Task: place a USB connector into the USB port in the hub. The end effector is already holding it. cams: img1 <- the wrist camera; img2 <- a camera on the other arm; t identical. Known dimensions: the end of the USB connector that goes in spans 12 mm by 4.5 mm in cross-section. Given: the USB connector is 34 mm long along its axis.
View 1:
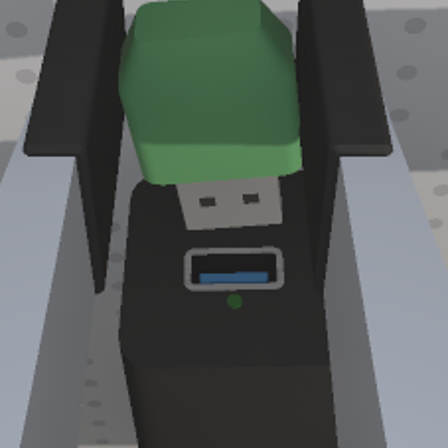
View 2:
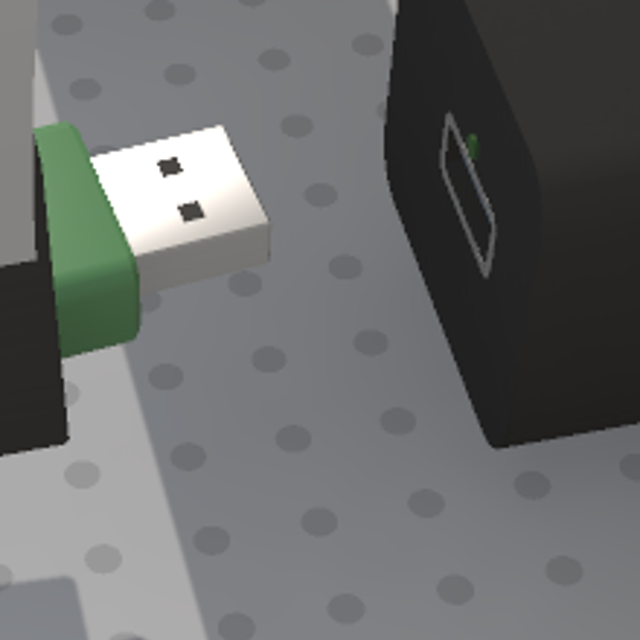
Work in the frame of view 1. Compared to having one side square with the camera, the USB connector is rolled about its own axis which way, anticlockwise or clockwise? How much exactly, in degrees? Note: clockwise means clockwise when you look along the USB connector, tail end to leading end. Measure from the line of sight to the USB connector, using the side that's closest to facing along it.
8.2° clockwise
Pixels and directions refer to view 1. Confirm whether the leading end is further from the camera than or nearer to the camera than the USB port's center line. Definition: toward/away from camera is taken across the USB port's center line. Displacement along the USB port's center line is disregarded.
nearer
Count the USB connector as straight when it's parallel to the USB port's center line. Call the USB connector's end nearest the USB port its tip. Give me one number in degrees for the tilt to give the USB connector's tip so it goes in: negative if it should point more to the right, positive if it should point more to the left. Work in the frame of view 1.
+5.7°
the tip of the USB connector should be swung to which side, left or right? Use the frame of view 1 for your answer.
left
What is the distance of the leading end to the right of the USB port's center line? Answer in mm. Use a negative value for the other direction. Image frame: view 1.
0.3
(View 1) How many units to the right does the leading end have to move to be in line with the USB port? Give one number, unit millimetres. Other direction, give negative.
-0.3
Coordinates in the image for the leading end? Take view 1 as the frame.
(234, 212)
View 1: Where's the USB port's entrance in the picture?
(233, 268)
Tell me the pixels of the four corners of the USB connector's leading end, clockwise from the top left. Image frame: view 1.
(188, 201), (280, 194), (282, 224), (187, 231)
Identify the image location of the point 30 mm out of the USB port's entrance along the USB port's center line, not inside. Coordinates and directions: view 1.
(230, 130)
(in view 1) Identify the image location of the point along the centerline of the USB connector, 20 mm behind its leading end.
(214, 106)
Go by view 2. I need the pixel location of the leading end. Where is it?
(246, 193)
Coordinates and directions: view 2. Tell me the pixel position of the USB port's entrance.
(467, 194)
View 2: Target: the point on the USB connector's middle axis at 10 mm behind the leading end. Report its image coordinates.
(129, 222)
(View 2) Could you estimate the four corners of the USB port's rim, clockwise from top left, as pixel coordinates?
(449, 121), (492, 225), (485, 268), (443, 165)
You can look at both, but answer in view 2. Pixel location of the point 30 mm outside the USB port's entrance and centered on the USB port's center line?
(116, 256)
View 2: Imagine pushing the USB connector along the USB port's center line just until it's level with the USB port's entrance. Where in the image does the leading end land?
(472, 154)
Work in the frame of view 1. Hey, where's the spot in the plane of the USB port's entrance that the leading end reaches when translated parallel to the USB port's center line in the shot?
(236, 295)
